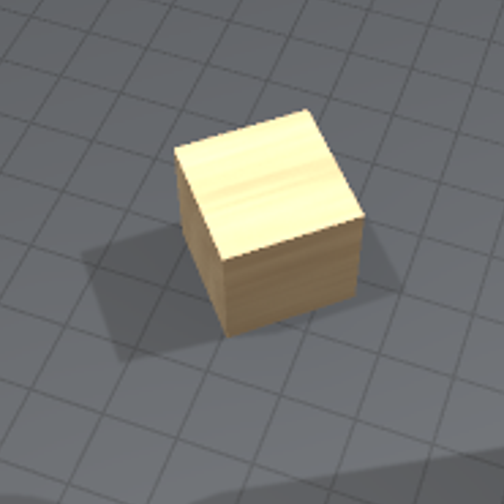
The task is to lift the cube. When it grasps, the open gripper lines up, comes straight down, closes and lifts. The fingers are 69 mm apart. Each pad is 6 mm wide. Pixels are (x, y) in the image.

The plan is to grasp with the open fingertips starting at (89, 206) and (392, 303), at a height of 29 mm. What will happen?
A finger catches its edge, and pushes it aside.
